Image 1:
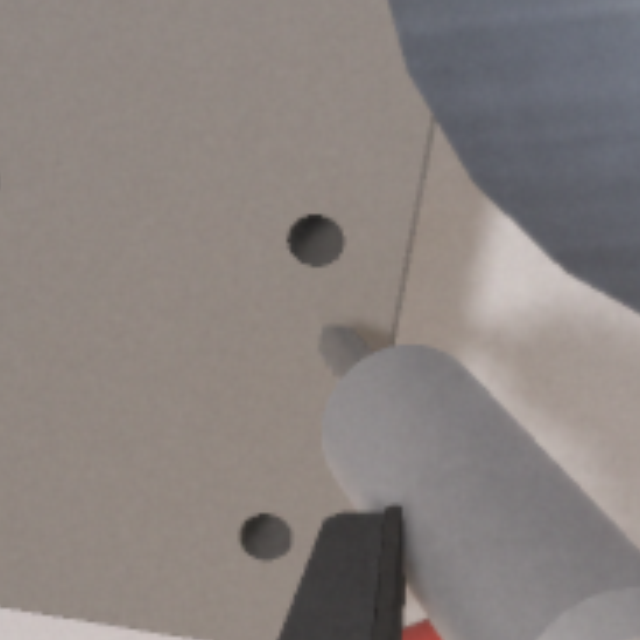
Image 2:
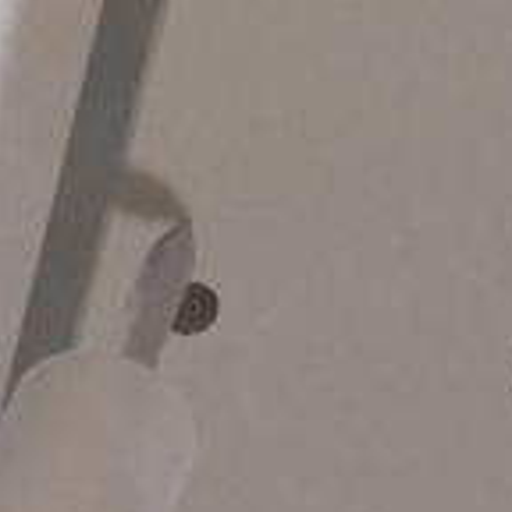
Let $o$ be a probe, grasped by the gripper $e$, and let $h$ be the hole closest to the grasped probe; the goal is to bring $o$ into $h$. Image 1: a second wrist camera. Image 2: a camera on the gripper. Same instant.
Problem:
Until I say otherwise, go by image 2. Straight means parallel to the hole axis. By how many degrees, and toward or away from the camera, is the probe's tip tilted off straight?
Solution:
3 degrees, toward the camera.

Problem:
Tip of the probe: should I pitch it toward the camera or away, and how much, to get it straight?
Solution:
Away, 3°

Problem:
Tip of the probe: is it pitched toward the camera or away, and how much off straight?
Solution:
Toward, 3°

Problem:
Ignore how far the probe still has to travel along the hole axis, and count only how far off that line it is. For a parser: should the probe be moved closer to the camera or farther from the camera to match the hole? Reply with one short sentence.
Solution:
It should be moved farther from the camera.

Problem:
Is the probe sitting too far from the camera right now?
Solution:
No

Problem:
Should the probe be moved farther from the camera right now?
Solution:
Yes

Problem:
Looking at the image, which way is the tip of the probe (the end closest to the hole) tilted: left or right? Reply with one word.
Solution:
right

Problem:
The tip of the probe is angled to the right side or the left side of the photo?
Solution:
It is angled to the right side.

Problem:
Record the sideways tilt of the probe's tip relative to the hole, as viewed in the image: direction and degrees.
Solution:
Right, 20°
